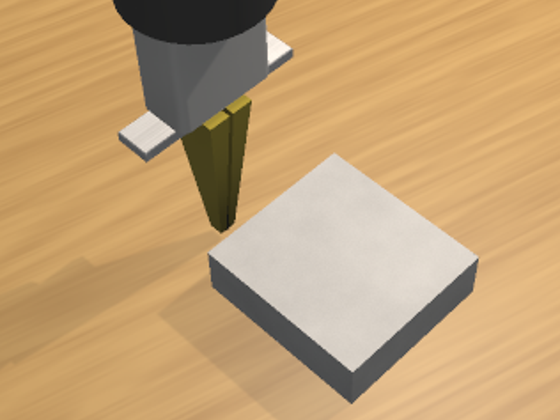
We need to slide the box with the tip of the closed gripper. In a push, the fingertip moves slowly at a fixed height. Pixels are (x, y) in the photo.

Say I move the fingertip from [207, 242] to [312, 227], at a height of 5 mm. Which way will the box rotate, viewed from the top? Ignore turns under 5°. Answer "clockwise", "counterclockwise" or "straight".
clockwise
